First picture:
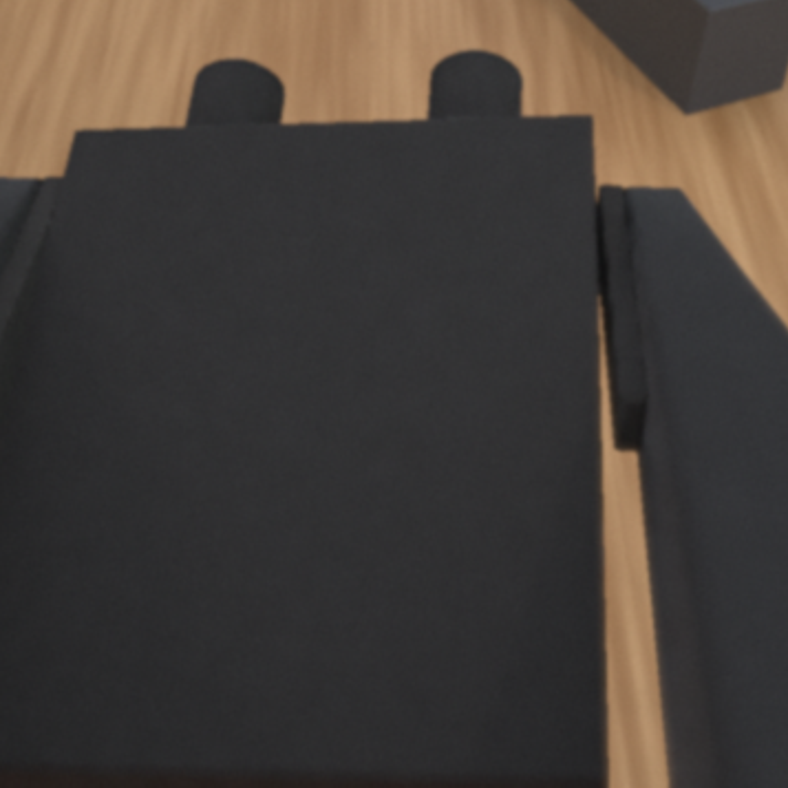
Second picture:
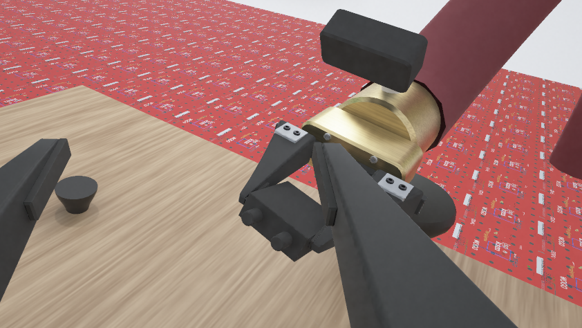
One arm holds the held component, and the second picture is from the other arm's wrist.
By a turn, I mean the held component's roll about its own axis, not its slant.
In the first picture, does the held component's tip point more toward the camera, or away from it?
Away
